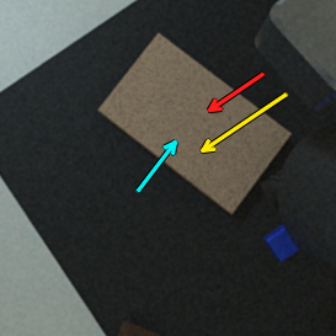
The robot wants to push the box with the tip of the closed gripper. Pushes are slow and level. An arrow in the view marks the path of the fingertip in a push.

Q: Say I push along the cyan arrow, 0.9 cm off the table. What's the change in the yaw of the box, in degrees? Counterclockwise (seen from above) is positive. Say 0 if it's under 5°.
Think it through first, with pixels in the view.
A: The push goes from [138, 190] to [174, 142].
In the view, it goes mostly up.
The center of mass is at [191, 122].
The push's line passes through the center of mass.
Pushing up, through the center of mass, slides it with almost no turn.
Answer: 0
